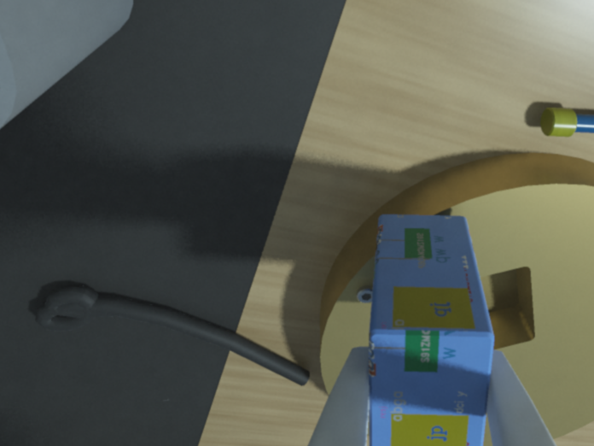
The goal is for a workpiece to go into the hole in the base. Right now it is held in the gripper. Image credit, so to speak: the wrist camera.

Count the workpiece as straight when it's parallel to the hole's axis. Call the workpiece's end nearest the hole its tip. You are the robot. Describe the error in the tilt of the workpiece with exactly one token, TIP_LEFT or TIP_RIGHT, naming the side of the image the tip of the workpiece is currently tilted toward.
TIP_RIGHT
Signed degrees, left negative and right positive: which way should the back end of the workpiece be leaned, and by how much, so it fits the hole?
+6°
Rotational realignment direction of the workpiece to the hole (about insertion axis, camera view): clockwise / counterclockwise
counterclockwise
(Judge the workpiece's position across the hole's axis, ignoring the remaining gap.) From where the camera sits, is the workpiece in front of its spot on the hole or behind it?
in front
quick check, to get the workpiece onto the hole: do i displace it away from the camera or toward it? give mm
away from the camera, 39 mm
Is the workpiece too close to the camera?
Yes.
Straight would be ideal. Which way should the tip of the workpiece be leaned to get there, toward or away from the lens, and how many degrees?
Toward the lens, 10°
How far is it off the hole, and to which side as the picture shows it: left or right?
19 mm to the left
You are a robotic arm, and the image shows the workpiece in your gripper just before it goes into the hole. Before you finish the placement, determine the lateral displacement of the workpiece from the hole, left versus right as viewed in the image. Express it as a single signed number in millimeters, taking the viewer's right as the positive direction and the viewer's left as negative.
-19 mm
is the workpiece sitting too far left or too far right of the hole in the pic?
too far left
